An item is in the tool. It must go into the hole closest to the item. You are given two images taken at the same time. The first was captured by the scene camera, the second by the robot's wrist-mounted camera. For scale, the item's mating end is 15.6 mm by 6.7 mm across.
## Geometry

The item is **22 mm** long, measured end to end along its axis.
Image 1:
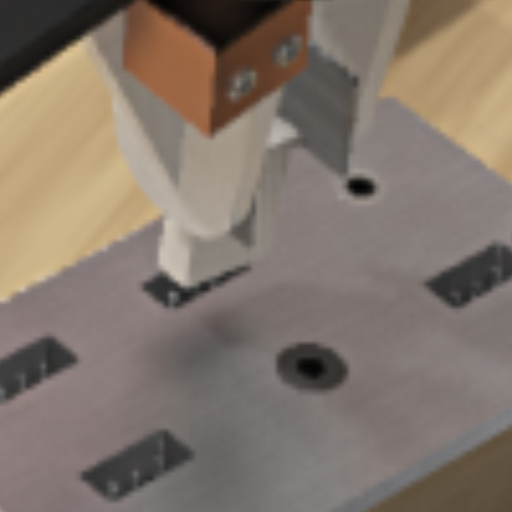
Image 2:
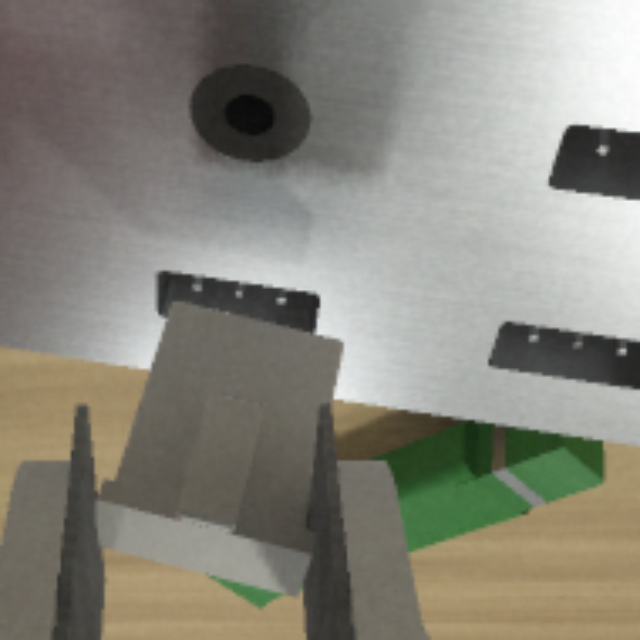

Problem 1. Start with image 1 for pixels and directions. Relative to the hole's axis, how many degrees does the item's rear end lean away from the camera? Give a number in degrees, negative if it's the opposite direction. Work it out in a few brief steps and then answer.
If it were straight, the item would be seen about 49° from end-on
It's seen about 51° from end-on
Its rear end leans 51 - 49 = 2° farther from the camera, so its leading end points closer to the camera
Final answer: 2
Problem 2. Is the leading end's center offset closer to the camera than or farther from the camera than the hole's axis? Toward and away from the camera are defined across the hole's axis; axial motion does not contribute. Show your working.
Image 1: leading end at (213, 259), hole at (195, 276)
Image 2: leading end at (253, 341), hole at (236, 305)
Let g be the gap along the axis, d the offset away from image 1's camera, and s the offset to the right in image 1
s ≈ 2.2 mm
In image 1 it looks 2.7 mm out along the axis: 0.75 g + 0.66 d = 2.7
In image 2 it looks 2.2 mm across the axis (right is positive): -0.68 d - 0.74 s = 2.2
Solving: g = 8.6 mm, d = -5.6 mm
Final answer: Closer
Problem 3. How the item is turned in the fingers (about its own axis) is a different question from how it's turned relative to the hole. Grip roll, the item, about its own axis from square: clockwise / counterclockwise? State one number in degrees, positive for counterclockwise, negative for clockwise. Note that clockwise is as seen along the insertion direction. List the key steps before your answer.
Across its leading end, its midline runs from (198, 246) to (228, 273)
Square in the fingers, that would run from (196, 247) to (230, 272)
So it's rolled about 6° clockwise
Final answer: -6
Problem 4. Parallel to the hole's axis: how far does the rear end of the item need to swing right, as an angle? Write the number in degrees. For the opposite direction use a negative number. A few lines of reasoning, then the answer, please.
Leading end at (213, 259)
10 mm back along its center line: (223, 205)
If it were straight, that would be at (220, 206)
The difference has a component of 2.6 px right
At about 7.23 px/mm, that's 2.6 / 7.23 = 0.4 mm
Its rear end leans asin(0.4 / 10) = 2° that way, so its leading end points left
Final answer: -2
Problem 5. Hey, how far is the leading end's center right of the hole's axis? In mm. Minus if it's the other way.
2.2
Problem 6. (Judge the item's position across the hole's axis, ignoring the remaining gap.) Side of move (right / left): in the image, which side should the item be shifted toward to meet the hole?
Left
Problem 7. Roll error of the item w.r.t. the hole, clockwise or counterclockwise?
Clockwise
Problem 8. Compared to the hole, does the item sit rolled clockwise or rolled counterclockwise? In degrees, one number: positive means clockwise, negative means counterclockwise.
5
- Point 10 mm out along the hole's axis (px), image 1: (202, 224)
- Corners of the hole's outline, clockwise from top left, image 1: (138, 285), (219, 241), (252, 267), (170, 311)
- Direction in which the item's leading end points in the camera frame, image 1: [-0.05, 0.74, 0.67]
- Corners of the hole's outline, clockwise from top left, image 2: (156, 269), (321, 294), (314, 340), (157, 316)
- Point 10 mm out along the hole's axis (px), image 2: (219, 386)
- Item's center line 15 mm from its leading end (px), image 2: (217, 479)
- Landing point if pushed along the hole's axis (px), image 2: (267, 272)
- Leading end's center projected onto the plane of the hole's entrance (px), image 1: (207, 304)
